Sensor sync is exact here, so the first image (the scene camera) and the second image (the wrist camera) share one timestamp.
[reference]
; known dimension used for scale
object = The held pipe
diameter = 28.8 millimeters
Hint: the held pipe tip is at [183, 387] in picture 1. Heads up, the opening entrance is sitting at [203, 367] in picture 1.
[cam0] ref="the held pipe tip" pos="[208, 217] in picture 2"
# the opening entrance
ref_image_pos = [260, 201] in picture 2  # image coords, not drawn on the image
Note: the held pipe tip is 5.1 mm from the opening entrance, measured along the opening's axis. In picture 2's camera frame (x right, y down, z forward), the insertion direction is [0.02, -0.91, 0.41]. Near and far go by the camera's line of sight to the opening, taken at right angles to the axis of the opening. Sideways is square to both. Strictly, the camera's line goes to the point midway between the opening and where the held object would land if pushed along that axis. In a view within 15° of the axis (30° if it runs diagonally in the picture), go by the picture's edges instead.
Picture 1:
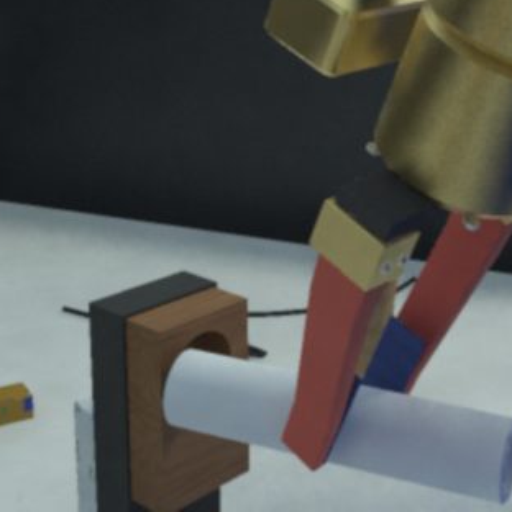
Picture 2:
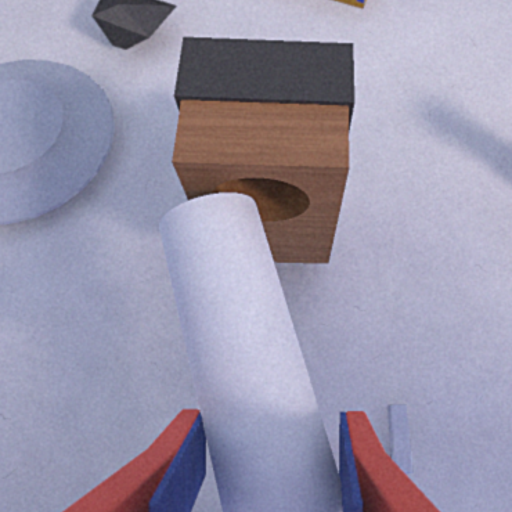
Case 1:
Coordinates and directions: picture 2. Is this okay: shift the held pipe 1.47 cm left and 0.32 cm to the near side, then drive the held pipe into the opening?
No. That move goes the wrong way. Tilt the held pipe's tail end 19° left, pivoting on its tip. Shift the held pipe 1.47 cm right and 0.32 cm to the near side. Then push it straight in.
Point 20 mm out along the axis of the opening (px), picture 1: [239, 382]
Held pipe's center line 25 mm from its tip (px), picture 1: [242, 400]
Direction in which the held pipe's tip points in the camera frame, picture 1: [-0.94, -0.12, 0.33]
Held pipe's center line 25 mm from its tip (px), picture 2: [229, 296]
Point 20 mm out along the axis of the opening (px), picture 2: [256, 265]
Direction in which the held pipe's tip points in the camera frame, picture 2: [-0.31, -0.88, 0.35]
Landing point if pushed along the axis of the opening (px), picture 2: [210, 201]
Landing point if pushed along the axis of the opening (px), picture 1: [174, 383]
